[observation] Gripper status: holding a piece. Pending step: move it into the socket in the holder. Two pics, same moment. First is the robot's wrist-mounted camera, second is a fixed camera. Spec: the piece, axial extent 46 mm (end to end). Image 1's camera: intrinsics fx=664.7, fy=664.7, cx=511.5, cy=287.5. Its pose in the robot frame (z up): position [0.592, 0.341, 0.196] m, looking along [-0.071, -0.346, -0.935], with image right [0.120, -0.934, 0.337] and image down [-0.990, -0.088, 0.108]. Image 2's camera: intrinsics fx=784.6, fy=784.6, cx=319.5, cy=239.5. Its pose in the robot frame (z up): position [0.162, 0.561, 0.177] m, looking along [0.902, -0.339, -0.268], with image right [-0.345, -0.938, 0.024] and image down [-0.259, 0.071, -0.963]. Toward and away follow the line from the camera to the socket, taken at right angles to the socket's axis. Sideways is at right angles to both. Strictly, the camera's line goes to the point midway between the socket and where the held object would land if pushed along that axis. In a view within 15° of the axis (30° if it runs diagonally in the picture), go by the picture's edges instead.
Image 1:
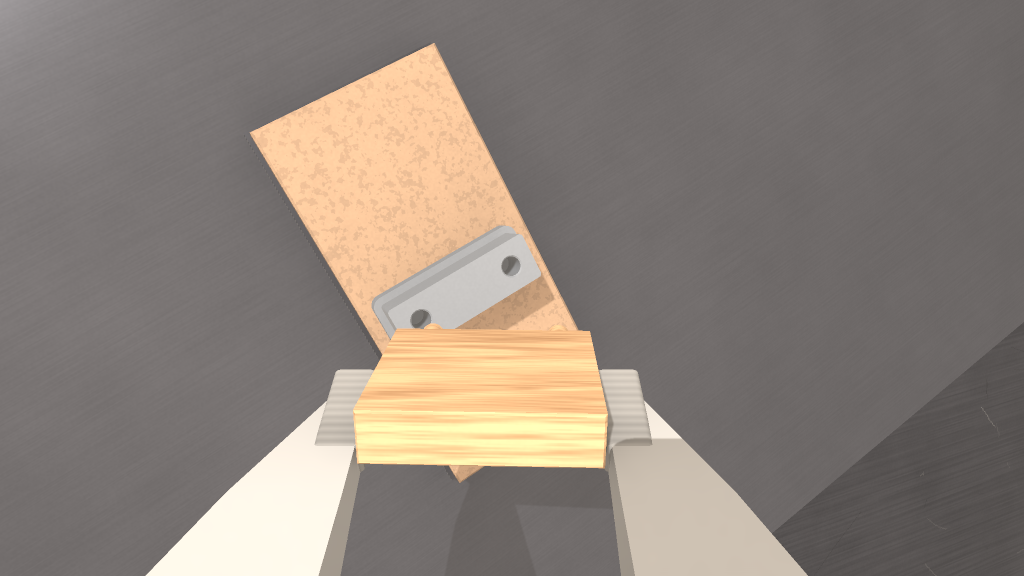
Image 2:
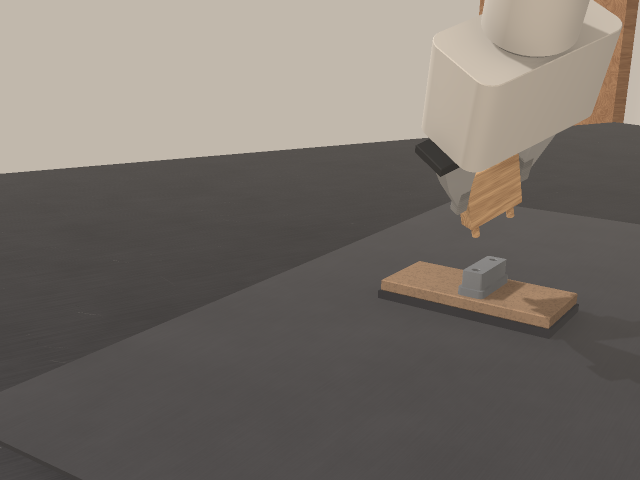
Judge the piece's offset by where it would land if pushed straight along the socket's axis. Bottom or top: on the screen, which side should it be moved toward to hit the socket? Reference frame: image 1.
top
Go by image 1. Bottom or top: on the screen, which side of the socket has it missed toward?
bottom
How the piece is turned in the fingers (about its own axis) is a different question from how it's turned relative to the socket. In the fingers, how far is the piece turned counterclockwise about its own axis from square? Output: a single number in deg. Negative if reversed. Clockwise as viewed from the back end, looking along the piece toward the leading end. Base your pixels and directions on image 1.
0
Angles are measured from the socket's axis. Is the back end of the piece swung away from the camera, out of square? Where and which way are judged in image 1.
No
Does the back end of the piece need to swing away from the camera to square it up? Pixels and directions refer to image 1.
Yes
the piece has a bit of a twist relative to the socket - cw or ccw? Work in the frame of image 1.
cw
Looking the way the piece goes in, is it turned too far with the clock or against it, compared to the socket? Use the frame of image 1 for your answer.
With it
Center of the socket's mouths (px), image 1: [467, 292]
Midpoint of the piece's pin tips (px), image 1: [495, 333]
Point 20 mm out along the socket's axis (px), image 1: [490, 302]
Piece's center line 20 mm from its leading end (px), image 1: [490, 370]
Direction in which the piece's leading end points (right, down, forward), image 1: [0.03, -0.31, 0.95]
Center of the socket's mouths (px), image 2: [485, 264]
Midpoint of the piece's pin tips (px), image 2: [493, 226]
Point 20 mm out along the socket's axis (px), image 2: [487, 234]
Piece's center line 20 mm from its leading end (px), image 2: [490, 200]
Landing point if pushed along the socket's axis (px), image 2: [489, 267]
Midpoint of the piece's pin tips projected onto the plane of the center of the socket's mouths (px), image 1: [463, 315]
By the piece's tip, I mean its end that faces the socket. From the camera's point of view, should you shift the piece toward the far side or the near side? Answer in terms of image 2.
The far side
